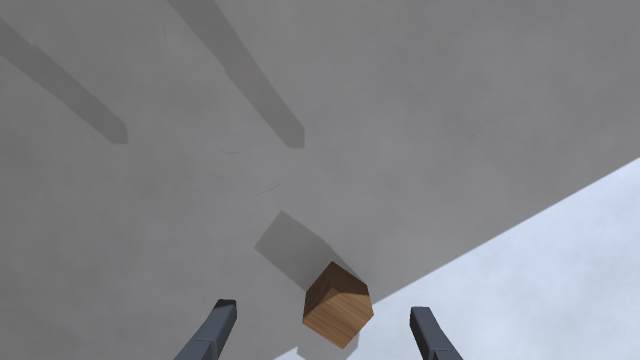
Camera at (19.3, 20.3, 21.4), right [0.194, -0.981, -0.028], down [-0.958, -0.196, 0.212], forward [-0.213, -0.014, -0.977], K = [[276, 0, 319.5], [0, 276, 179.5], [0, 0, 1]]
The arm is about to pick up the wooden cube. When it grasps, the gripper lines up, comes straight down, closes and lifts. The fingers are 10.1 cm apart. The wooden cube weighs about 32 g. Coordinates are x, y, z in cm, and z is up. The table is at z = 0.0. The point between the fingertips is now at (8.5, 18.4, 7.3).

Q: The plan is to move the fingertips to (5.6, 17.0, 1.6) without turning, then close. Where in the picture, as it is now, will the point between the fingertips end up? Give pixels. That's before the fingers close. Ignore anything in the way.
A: (333, 298)

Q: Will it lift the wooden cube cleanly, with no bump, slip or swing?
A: Yes.

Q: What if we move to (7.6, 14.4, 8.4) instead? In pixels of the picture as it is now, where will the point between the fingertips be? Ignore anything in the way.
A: (389, 353)

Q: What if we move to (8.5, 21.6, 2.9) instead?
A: (280, 263)
